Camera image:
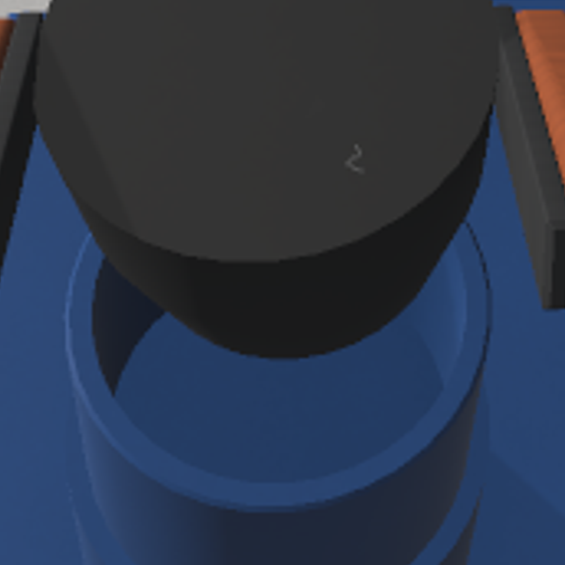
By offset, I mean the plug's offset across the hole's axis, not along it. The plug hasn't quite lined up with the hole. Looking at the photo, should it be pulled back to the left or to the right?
It should be pulled back to the left.
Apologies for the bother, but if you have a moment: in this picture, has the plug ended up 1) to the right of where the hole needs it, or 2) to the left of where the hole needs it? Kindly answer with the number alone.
1
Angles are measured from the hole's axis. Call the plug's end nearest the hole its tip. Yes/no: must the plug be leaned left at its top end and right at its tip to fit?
no
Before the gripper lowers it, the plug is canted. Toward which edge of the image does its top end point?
Left
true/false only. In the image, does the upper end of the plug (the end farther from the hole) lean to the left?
true
